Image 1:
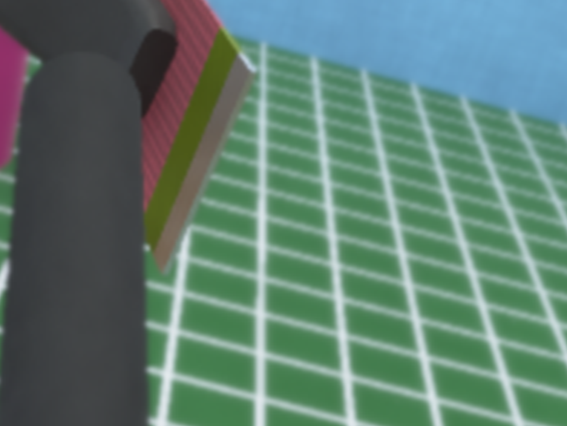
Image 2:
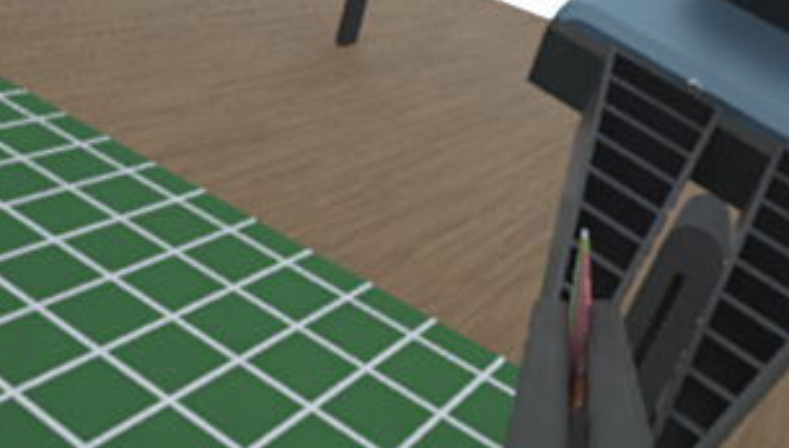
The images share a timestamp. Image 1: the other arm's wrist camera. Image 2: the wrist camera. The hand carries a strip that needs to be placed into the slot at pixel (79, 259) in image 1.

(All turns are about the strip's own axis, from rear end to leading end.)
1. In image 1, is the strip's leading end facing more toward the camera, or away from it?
Toward

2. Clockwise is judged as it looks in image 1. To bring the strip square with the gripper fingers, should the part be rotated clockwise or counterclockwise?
Clockwise
